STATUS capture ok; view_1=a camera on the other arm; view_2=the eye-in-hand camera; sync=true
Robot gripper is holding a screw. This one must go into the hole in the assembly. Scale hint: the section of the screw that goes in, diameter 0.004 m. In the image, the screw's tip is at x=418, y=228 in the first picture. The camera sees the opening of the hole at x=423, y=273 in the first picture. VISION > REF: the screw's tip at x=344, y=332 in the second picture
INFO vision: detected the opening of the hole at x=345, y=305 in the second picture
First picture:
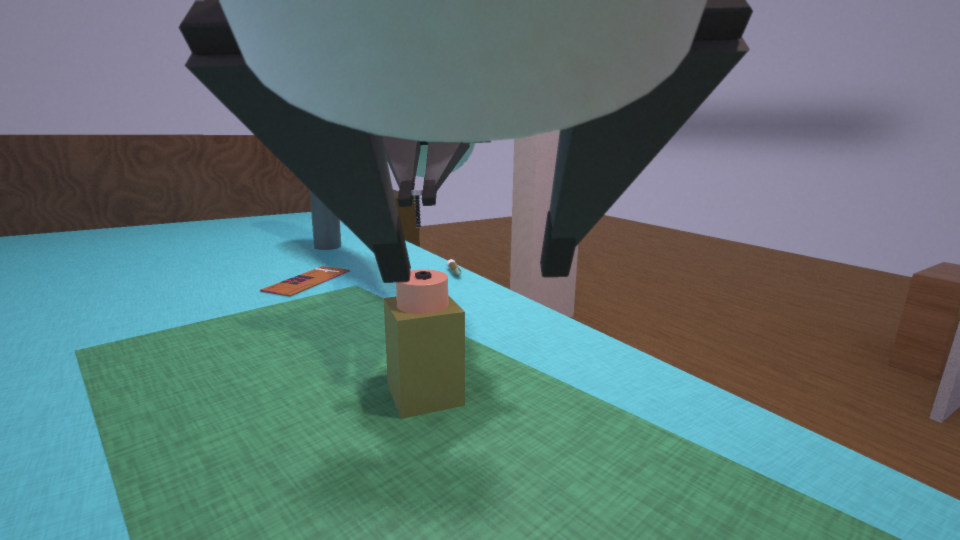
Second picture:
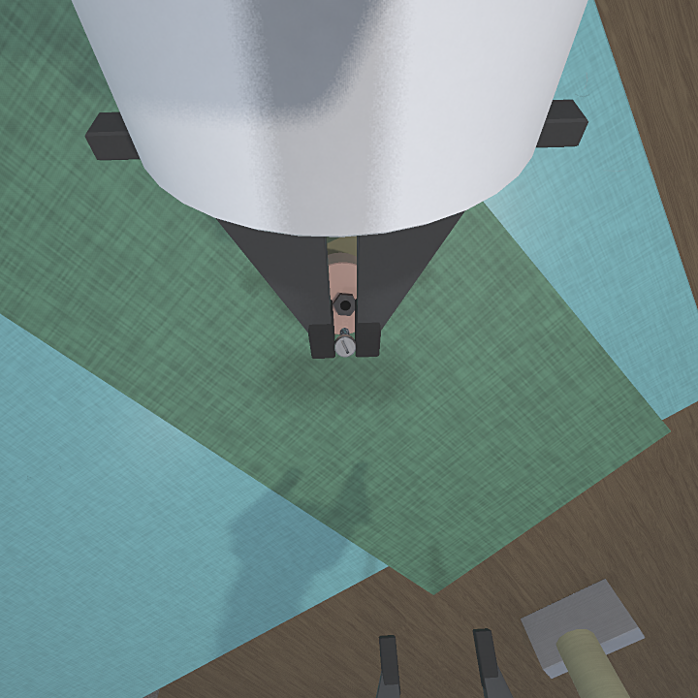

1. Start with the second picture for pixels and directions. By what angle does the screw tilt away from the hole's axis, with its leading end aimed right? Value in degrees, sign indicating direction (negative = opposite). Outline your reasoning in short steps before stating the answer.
Leading end at x=344, y=332
20 mm back along its center line: x=345, y=343
If it were straight, that would be at x=348, y=353
The difference has a component of 1.2 px left
At about 2.75 px/mm, that's 1.2 / 2.75 = 0.4 mm
Its tail end leans asin(0.4 / 20) = 1° that way, so its leading end points right
So: 1
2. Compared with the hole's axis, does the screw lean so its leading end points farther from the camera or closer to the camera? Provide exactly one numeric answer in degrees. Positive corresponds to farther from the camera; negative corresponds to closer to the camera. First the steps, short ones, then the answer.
Leading end at x=344, y=332
20 mm back along its center line: x=345, y=343
If it were straight, that would be at x=348, y=353
The difference has a component of 9.7 px closer to the camera
At about 2.49 px/mm, that's 9.7 / 2.49 = 3.9 mm
Its tail end leans asin(3.9 / 20) = 11° that way, so its leading end points farther from the camera
So: 11
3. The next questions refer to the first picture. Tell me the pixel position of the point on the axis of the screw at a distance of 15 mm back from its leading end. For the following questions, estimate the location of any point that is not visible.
x=417, y=205
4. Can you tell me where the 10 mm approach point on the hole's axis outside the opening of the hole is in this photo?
x=423, y=259
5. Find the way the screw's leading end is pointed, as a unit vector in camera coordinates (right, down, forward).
[0.04, 0.99, 0.09]
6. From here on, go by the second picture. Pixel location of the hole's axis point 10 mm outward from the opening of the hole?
x=346, y=312
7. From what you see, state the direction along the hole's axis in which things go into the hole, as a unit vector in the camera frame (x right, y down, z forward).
[-0.07, -0.42, 0.90]
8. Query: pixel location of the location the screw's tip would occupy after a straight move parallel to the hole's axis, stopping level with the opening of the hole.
x=340, y=306
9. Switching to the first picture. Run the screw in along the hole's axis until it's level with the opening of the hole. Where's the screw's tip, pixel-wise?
x=419, y=273
